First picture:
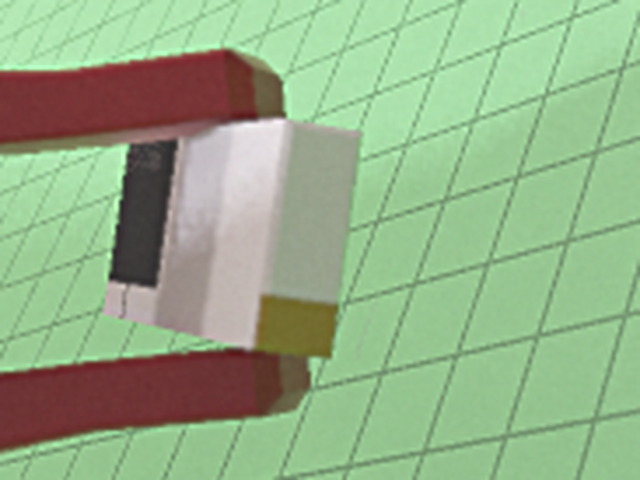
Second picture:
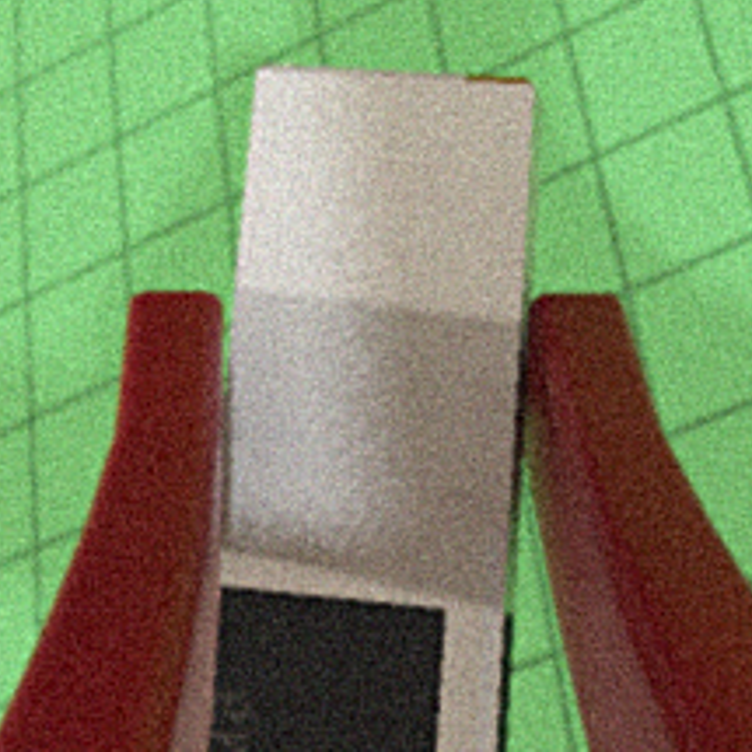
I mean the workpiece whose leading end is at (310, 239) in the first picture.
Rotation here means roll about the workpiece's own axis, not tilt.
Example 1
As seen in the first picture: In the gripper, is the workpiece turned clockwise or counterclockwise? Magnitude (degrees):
Clockwise, 12 deg
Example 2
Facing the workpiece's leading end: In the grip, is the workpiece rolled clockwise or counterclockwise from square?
Clockwise
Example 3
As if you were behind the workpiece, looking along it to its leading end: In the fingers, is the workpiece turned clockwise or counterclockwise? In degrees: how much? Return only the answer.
Counterclockwise, 12 deg
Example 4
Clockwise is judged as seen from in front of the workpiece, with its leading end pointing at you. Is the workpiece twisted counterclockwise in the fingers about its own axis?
No
